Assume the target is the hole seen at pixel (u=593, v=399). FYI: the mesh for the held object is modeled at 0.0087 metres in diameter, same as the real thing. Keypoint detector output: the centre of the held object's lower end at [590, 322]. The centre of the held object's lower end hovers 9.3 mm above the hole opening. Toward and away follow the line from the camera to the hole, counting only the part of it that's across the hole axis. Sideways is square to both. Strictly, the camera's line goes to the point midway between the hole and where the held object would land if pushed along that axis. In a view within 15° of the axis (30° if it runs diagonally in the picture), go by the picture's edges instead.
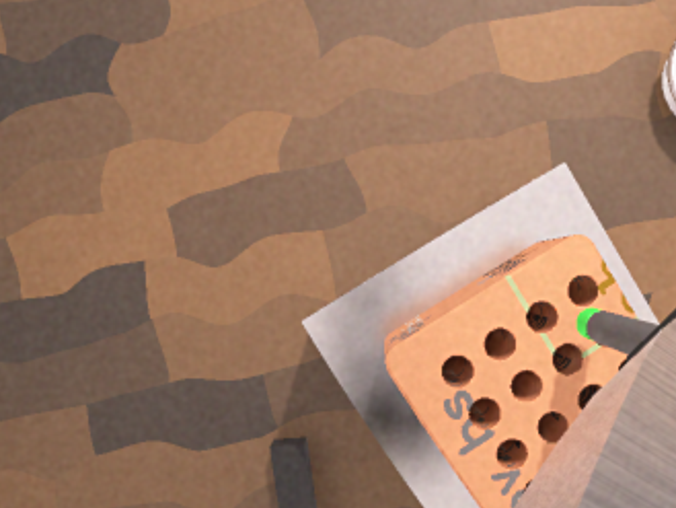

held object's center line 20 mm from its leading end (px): [611, 330]
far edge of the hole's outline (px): [607, 405]
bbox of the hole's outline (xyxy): [578, 384, 608, 415]

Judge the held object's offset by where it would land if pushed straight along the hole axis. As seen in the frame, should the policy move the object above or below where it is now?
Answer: Below

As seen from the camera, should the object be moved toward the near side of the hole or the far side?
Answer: far

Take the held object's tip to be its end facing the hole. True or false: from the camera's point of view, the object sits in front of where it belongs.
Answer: True
